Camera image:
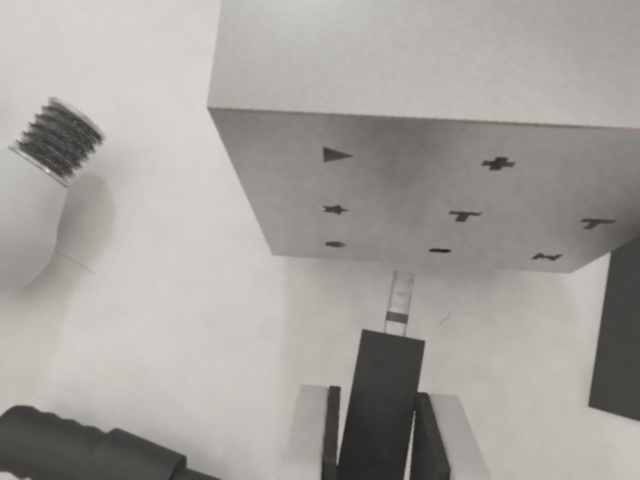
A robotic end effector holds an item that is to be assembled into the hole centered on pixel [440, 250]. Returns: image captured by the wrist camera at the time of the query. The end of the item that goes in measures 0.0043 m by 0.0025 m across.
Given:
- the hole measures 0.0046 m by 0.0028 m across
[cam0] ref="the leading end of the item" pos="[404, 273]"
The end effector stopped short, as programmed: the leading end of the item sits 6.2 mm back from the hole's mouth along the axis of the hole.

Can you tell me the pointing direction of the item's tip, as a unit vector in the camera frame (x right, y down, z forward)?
[0.20, -0.96, 0.21]
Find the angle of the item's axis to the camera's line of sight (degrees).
79 degrees
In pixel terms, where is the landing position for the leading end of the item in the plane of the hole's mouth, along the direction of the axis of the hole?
[405, 243]
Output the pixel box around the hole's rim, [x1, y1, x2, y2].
[428, 248, 451, 252]
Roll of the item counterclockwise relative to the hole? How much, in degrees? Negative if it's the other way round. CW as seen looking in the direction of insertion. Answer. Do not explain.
8
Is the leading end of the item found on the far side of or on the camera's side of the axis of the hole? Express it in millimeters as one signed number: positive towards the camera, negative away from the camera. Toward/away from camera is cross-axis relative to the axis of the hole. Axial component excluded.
5
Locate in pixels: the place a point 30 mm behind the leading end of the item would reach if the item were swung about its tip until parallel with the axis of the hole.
[400, 432]
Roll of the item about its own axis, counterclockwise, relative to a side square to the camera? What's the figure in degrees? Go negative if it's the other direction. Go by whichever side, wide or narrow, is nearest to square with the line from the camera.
4
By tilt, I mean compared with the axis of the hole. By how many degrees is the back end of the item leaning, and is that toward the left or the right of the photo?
8°, toward the left.
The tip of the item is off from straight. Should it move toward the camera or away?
away
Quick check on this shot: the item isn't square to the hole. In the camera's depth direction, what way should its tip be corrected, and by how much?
Away from the camera, 2°
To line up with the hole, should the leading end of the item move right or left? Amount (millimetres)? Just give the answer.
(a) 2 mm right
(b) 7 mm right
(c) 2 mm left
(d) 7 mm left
b
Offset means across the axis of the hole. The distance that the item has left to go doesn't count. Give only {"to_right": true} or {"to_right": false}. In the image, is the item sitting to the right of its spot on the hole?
{"to_right": false}
